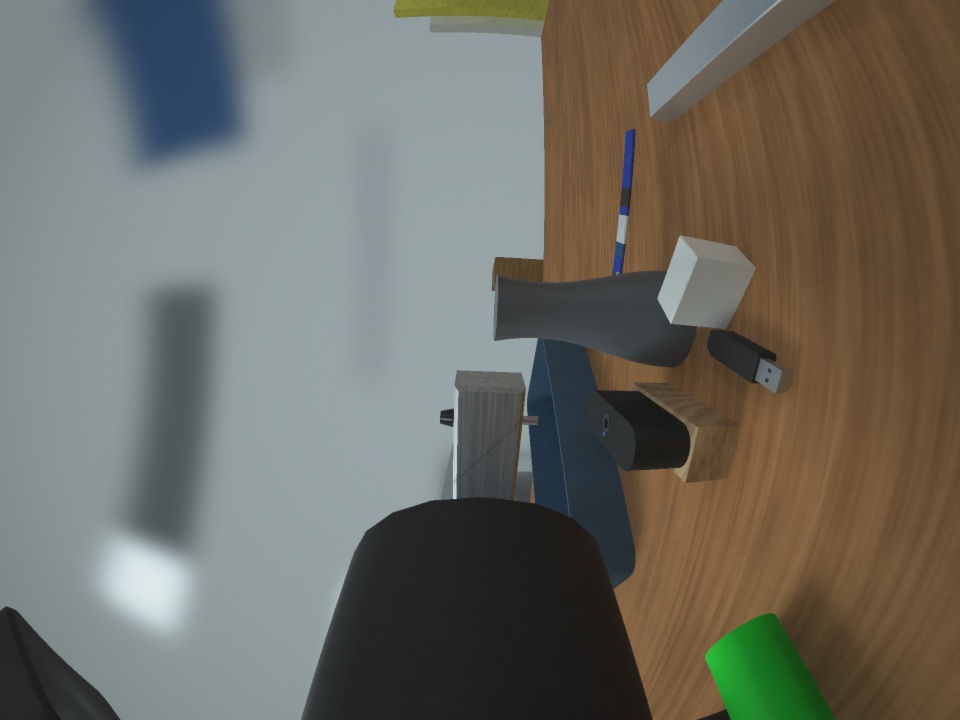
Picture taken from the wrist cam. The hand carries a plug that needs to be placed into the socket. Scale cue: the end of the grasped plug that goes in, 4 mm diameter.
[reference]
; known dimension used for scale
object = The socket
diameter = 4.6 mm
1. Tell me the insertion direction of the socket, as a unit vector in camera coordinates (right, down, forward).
[1.00, 0.04, 0.02]
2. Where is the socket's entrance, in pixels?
(606, 423)
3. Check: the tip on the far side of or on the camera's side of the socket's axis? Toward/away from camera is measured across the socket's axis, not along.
Far side
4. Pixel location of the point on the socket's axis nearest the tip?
(541, 422)
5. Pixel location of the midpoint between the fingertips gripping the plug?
(476, 412)
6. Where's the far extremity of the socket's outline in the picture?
(604, 423)
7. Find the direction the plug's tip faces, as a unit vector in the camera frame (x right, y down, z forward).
[1.00, 0.04, 0.02]
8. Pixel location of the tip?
(538, 420)
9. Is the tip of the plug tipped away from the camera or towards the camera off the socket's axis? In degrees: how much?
0°
